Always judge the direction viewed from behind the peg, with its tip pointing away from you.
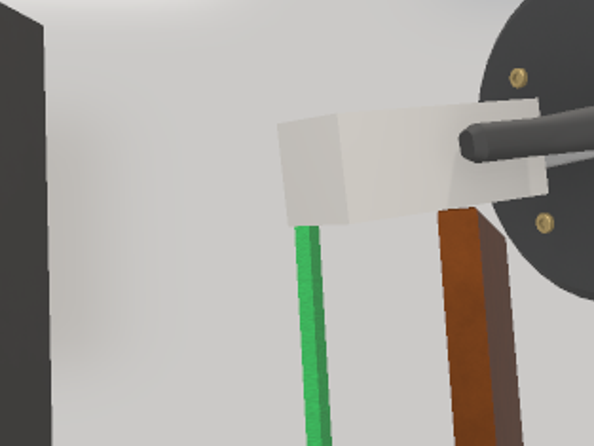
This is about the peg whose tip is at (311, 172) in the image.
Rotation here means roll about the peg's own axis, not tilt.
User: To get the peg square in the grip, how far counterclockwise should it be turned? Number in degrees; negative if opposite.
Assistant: -5
